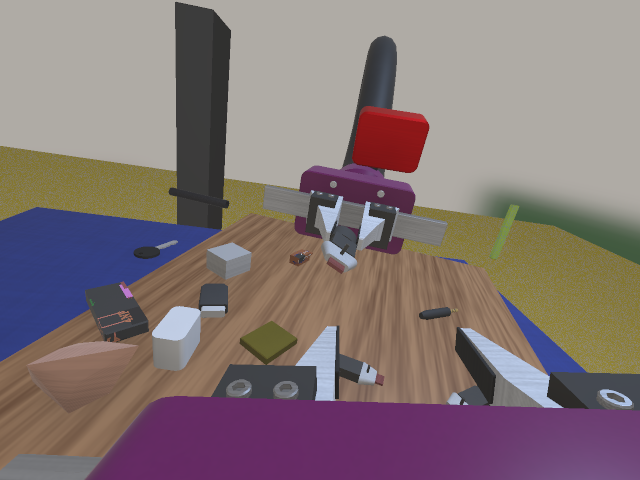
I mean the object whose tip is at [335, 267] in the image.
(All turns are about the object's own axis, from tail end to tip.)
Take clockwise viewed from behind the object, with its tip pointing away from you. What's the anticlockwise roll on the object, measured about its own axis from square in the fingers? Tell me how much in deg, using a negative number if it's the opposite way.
23
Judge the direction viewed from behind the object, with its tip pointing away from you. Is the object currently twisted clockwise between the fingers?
No
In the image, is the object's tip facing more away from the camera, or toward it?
Toward
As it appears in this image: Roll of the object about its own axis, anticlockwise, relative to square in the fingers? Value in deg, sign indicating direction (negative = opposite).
-23
